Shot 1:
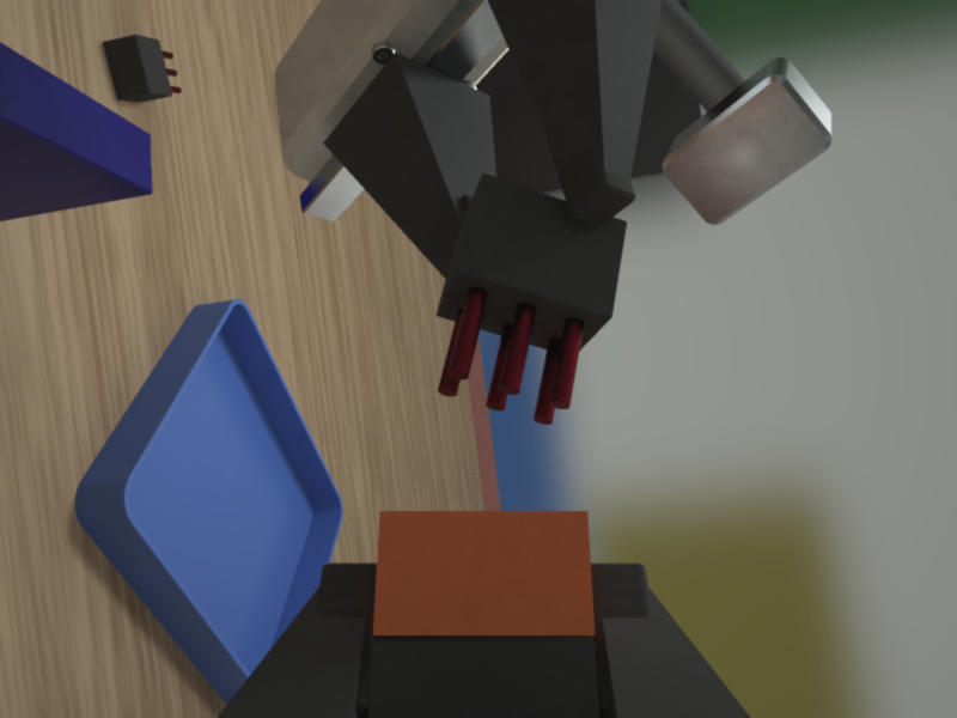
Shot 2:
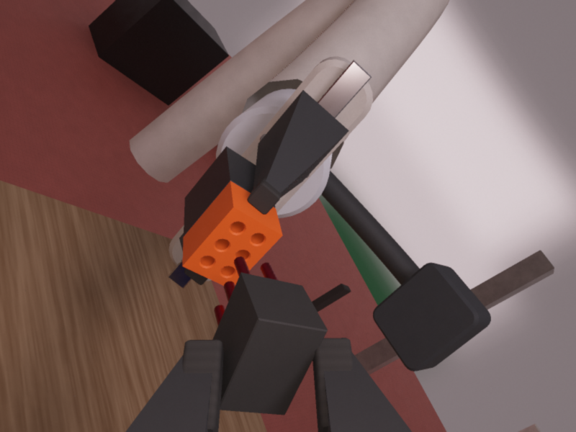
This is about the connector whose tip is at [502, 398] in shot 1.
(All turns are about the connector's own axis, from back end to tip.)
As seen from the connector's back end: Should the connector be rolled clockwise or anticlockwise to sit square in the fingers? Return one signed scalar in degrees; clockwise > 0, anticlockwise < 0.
-23

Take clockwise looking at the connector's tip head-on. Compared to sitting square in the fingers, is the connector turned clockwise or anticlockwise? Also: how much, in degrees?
23° anticlockwise

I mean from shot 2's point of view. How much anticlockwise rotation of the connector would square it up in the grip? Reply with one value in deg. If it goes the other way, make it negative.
23

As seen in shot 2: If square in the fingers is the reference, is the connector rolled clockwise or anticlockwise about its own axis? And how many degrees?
23° clockwise
